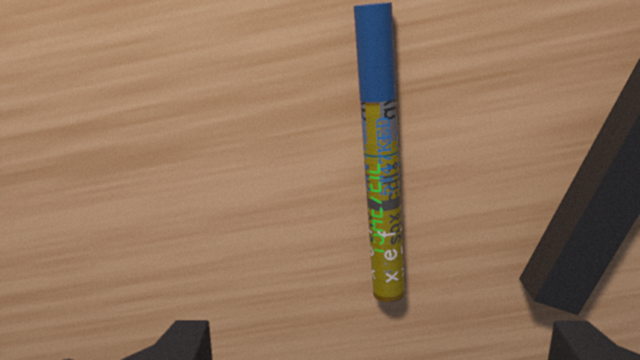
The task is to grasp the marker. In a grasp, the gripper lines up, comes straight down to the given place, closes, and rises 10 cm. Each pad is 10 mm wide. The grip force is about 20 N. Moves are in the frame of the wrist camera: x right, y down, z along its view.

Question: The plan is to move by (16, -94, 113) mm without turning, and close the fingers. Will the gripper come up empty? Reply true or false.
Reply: true
